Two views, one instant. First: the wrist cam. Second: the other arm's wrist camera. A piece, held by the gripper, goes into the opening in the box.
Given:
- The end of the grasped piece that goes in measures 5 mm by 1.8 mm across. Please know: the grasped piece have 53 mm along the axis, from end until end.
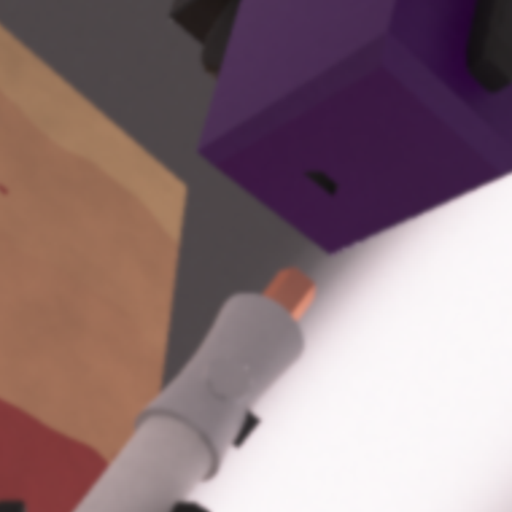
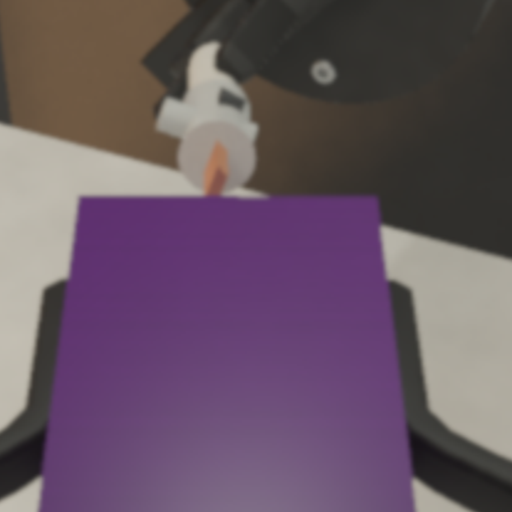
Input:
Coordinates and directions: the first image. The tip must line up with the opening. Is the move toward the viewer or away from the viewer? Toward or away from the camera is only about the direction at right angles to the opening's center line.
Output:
Away

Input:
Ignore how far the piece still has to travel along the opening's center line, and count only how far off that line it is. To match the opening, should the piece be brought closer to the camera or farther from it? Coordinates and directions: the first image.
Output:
Farther

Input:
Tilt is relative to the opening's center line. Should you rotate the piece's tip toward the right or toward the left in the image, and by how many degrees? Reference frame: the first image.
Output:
Toward the left, 17.0°

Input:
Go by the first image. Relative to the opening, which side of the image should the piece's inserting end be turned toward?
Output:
Left

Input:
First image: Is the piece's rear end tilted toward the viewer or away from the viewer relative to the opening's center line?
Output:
Toward

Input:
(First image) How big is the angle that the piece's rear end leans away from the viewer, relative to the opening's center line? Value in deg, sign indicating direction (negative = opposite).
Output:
-11.8

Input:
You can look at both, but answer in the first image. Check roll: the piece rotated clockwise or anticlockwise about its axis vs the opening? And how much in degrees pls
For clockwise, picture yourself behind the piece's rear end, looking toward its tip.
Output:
21.3° anticlockwise

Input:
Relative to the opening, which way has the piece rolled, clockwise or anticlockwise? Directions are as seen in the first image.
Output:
Anticlockwise
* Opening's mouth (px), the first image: [323, 181]
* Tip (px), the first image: [301, 279]
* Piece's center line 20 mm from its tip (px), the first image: [218, 390]
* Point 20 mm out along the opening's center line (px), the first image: [289, 317]
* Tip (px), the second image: [217, 184]
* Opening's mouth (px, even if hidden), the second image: [191, 269]
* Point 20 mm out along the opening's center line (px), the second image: [195, 156]
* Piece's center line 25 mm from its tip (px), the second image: [215, 121]
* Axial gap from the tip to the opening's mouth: 17 mm
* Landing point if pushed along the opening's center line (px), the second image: [216, 280]
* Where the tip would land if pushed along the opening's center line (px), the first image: [330, 163]

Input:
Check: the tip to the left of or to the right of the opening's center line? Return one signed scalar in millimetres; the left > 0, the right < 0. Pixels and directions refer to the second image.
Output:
-3

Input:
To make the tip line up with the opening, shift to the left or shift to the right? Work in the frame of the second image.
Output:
Left

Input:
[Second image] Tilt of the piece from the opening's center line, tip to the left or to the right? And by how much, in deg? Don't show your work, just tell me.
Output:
0.6° right

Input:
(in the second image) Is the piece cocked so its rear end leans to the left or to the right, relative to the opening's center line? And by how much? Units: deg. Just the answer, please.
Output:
0.6° left
